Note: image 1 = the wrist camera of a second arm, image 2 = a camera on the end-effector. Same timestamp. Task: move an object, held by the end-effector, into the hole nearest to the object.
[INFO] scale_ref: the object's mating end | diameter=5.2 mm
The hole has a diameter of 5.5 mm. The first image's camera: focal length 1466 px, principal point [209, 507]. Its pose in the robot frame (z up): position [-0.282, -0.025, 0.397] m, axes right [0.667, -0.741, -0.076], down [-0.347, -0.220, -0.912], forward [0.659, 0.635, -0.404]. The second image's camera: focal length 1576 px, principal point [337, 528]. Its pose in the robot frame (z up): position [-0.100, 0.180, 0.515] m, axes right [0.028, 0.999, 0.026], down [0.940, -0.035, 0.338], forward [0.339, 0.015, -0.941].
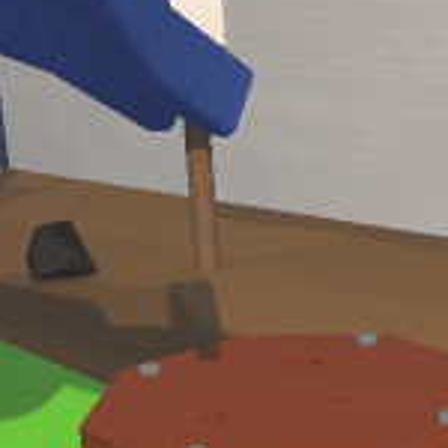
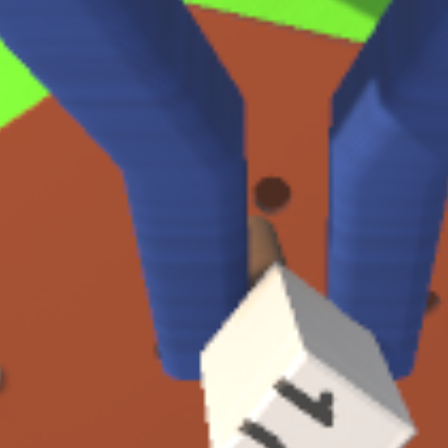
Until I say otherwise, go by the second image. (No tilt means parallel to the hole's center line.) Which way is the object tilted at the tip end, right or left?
Left

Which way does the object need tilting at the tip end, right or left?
Right

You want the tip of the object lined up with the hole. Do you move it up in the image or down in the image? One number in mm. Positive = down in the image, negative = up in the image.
-1

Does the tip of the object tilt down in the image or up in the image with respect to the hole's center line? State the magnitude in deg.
up, 5°
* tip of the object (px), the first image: [208, 269]
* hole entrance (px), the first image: [212, 418]
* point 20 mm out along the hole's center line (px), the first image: [205, 327]
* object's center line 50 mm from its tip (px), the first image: [187, 10]
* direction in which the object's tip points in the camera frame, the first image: [0.08, 0.96, 0.28]
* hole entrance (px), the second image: [272, 195]
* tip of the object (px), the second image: [255, 236]
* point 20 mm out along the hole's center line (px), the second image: [270, 216]
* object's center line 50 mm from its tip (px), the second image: [292, 366]
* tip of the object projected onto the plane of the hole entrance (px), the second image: [260, 199]
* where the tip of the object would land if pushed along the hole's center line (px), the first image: [220, 419]
